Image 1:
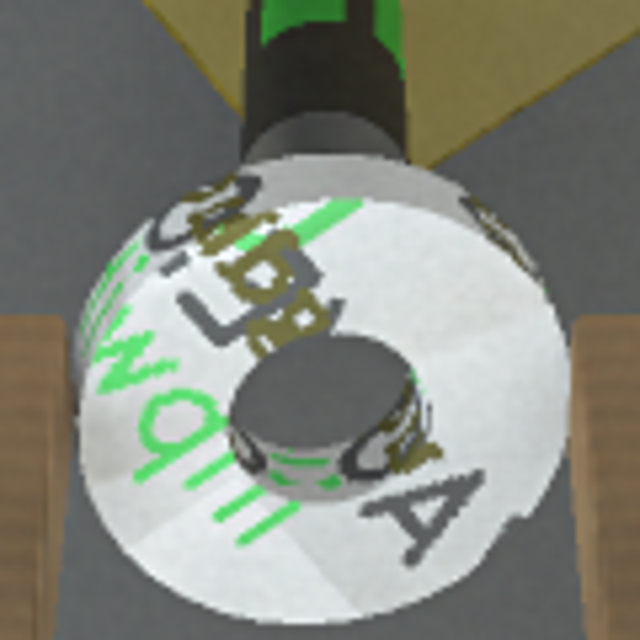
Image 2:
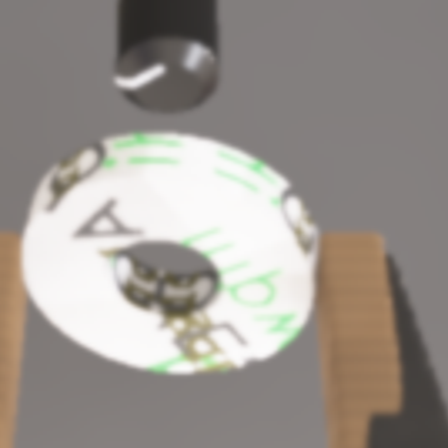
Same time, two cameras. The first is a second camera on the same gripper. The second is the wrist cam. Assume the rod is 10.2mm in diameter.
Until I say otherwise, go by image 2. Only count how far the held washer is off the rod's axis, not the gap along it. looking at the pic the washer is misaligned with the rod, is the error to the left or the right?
to the right
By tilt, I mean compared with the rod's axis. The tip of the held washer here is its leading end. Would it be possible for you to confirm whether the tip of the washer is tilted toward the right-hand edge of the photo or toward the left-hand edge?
It is tilted toward the right-hand edge.
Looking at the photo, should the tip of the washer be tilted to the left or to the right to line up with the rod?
To the left.
